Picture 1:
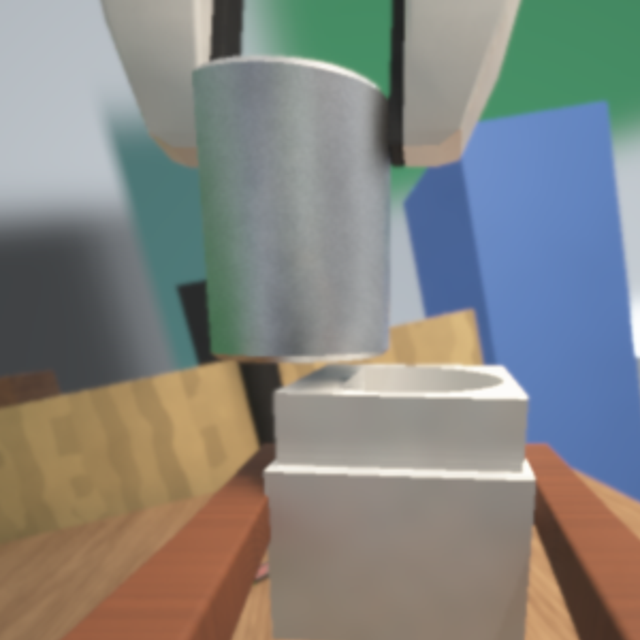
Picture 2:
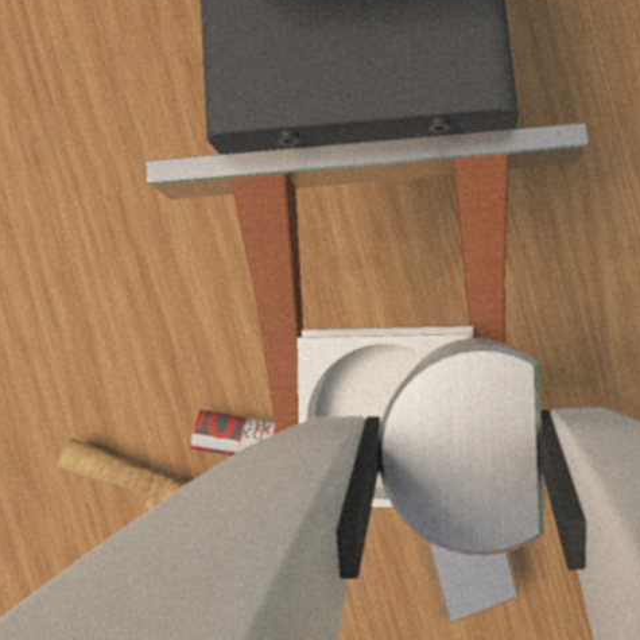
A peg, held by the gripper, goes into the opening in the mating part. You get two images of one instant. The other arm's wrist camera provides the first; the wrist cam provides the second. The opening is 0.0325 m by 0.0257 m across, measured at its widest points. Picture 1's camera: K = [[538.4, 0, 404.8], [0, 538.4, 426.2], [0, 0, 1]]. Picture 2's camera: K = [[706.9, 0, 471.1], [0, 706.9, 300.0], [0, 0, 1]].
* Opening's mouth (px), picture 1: (407, 377)
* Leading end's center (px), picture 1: (296, 352)
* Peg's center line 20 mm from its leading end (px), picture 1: (291, 226)
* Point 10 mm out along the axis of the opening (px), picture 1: (408, 317)
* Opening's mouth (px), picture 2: (384, 421)
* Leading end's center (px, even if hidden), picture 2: (474, 415)
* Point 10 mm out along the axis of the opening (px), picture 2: (379, 428)
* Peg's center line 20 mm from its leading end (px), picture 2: (478, 431)
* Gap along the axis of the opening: 4 mm
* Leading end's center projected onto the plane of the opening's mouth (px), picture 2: (474, 412)
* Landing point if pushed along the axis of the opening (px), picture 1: (297, 376)

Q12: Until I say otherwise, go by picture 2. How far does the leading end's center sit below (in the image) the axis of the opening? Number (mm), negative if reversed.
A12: -2

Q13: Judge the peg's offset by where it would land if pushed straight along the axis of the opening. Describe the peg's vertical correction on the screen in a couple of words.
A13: Move it down

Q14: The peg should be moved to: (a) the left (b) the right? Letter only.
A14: a

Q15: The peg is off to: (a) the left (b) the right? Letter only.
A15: b

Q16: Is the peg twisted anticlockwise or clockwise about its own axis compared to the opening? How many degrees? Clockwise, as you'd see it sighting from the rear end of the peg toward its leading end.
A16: 1° anticlockwise

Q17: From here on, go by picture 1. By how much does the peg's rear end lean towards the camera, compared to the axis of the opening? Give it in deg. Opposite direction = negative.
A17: 0

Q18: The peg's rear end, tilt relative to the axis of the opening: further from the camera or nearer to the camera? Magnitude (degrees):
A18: 0°
